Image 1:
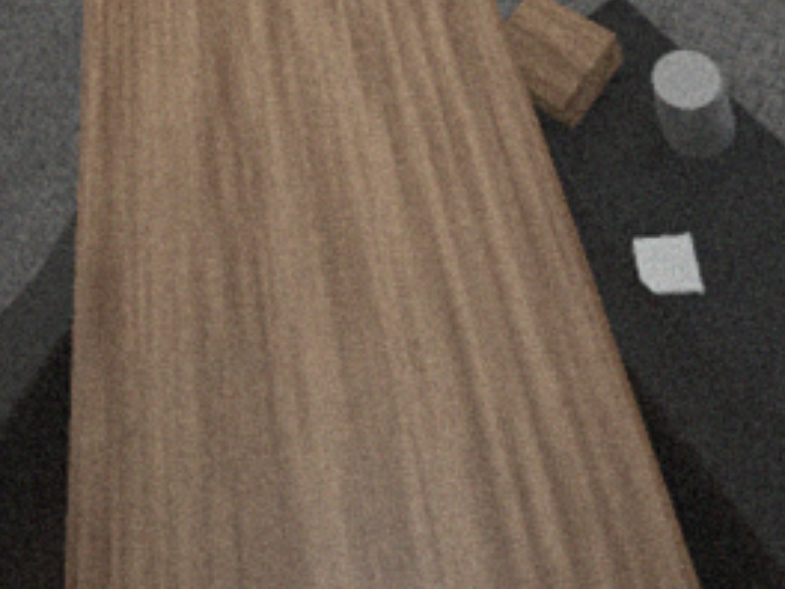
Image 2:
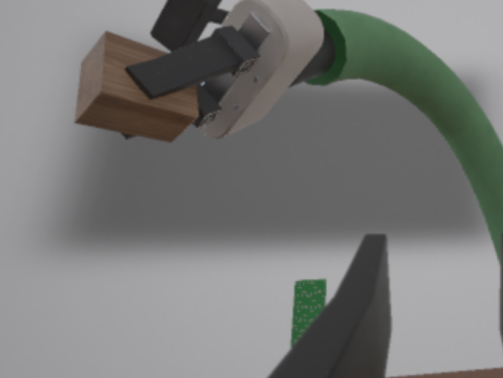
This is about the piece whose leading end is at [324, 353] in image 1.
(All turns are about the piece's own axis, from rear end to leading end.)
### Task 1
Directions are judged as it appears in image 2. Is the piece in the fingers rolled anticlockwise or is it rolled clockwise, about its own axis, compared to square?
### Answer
clockwise

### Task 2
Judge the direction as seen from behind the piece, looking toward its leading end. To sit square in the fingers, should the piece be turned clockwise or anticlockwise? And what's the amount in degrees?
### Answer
clockwise, 8 degrees

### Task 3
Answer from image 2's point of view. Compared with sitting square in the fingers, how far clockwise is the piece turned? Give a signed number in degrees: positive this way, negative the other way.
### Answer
8

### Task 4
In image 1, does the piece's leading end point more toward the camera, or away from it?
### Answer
away
